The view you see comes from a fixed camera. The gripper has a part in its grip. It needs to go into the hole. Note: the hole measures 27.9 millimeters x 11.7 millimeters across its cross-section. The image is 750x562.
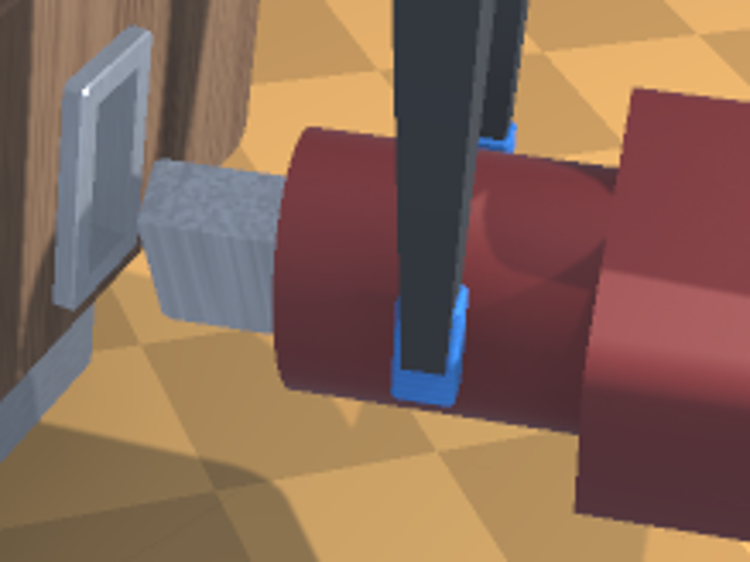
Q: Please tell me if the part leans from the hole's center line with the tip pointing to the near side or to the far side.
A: near side
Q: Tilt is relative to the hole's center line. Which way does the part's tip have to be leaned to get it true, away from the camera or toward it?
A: Away
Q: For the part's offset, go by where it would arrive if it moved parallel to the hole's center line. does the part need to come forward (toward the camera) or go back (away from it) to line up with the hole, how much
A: forward, 6 mm
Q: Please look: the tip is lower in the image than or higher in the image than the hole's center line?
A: lower
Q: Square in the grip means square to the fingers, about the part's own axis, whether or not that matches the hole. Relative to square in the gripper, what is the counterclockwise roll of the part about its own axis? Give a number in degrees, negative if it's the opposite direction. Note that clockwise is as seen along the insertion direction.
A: 27
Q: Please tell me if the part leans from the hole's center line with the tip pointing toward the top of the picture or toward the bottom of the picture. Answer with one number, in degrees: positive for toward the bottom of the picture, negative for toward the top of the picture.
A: 10
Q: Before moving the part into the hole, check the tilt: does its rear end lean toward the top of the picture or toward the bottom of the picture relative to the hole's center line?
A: up
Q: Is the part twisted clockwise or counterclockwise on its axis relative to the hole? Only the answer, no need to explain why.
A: counterclockwise
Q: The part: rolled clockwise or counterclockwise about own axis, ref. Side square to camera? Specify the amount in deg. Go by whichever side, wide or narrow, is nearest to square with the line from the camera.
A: clockwise, 29°
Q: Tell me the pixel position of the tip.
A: (158, 240)
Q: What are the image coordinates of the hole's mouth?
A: (112, 172)
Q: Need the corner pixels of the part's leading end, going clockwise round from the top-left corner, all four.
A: (154, 162), (178, 255), (162, 314), (136, 223)
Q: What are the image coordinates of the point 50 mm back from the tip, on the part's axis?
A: (516, 292)
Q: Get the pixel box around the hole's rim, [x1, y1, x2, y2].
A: [87, 66, 138, 276]
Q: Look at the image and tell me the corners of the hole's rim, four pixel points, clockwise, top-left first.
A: (97, 104), (138, 66), (126, 235), (87, 276)
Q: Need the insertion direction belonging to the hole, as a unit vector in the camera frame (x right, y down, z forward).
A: [-0.90, -0.31, 0.30]
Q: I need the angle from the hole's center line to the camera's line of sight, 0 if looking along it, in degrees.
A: 69°
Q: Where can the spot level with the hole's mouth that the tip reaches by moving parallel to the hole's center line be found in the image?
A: (111, 224)
